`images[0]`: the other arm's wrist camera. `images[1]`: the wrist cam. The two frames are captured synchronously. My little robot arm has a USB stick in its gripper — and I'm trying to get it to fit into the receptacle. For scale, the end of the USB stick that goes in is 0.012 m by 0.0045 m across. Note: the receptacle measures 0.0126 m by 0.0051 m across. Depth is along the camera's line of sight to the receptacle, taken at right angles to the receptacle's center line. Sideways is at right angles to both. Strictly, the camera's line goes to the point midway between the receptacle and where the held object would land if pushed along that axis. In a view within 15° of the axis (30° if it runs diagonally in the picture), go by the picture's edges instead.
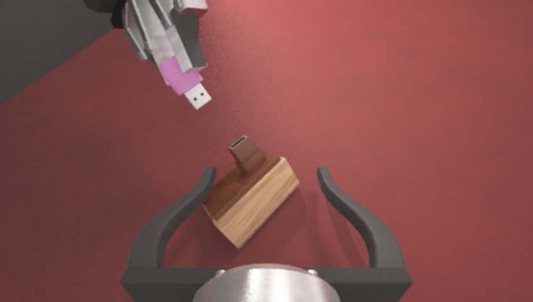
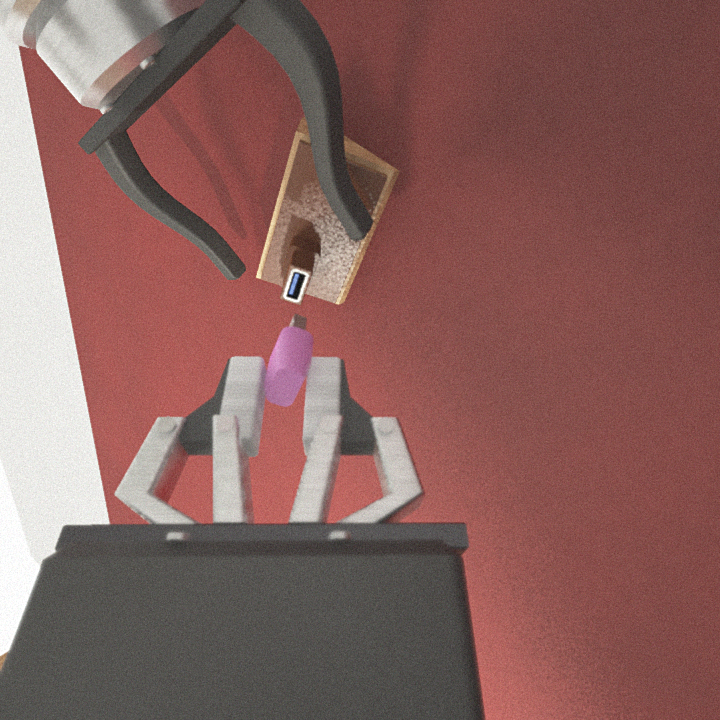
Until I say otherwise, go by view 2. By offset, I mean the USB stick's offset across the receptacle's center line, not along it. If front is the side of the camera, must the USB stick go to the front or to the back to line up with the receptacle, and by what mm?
To the back, 3.6 mm.

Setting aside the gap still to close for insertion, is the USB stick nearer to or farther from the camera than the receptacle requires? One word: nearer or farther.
nearer

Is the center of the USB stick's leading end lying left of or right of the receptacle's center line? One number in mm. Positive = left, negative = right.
-2.7

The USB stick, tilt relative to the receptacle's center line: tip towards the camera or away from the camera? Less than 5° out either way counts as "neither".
neither

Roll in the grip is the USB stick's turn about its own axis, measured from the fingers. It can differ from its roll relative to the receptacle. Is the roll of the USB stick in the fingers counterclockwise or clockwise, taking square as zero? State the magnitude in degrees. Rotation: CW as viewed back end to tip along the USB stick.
clockwise, 24°
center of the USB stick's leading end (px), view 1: (203, 104)
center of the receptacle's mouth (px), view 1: (238, 142)
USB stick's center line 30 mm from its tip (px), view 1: (170, 60)
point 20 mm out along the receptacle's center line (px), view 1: (222, 119)
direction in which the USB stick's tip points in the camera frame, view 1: [0.50, 0.74, 0.45]
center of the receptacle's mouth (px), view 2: (295, 286)
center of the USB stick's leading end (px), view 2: (295, 329)
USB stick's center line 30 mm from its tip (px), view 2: (285, 386)
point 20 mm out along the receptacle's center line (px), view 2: (290, 313)
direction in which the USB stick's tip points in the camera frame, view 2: [-0.02, -0.60, 0.80]
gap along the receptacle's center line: 34.3 mm
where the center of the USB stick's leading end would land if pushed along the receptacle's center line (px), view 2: (304, 279)
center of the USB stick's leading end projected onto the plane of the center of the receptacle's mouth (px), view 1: (232, 145)

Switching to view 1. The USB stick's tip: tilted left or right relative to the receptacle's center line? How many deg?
right, 2°

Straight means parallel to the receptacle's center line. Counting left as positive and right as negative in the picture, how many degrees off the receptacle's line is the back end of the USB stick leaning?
2°
